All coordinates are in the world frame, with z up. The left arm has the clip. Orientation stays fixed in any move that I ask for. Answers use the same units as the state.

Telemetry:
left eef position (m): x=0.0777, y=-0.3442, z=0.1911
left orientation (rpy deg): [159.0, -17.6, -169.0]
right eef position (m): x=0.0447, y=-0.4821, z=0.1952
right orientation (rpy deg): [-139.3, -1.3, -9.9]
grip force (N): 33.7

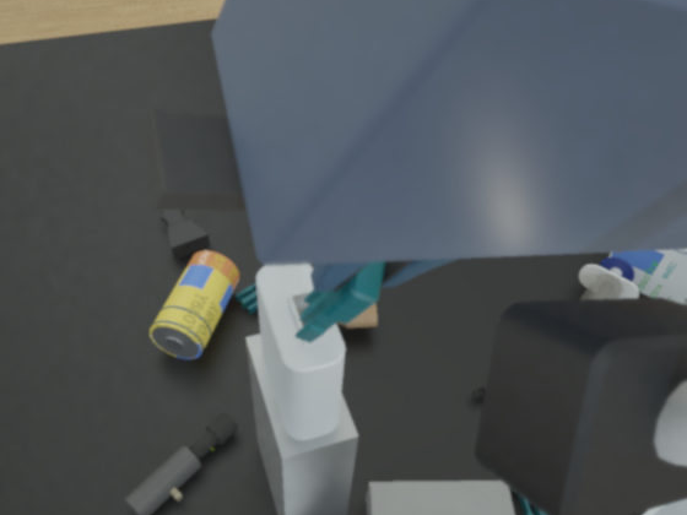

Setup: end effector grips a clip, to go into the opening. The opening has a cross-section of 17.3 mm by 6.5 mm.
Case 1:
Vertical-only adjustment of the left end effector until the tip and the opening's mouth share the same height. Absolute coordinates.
x=0.0777, y=-0.3442, z=0.1859
